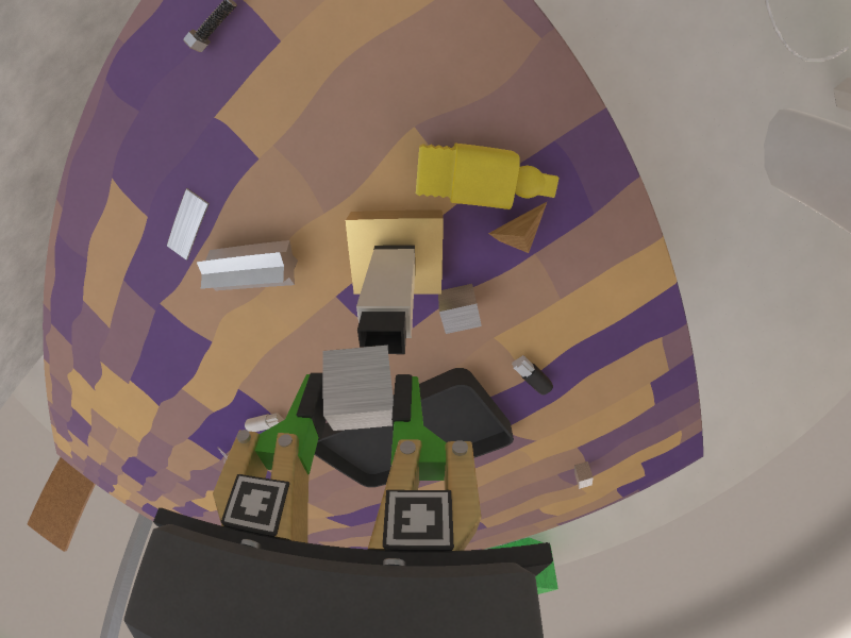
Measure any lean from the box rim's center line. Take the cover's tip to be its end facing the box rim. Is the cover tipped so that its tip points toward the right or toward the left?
Its tip points toward the left.
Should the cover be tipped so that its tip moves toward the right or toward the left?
Its tip should move toward the right.
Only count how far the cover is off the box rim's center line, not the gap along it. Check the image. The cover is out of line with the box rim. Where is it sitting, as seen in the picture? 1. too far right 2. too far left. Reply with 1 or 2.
2
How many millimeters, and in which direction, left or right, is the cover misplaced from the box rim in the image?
8.1 mm, left
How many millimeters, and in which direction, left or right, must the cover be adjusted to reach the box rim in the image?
8.1 mm, right
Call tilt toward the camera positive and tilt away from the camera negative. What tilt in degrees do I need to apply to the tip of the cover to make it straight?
-17.7°
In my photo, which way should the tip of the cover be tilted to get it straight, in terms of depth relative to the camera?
Away from the camera
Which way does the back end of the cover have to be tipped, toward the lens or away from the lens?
Toward the lens
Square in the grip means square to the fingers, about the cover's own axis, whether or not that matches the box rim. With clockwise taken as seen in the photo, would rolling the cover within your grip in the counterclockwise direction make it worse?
No
